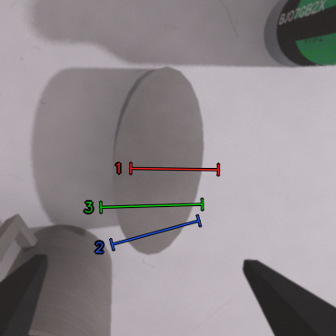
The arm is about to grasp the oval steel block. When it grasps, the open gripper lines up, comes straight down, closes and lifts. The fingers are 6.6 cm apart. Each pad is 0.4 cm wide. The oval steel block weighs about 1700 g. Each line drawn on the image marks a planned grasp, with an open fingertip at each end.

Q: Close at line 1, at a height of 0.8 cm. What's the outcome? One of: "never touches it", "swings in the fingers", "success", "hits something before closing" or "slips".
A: hits something before closing
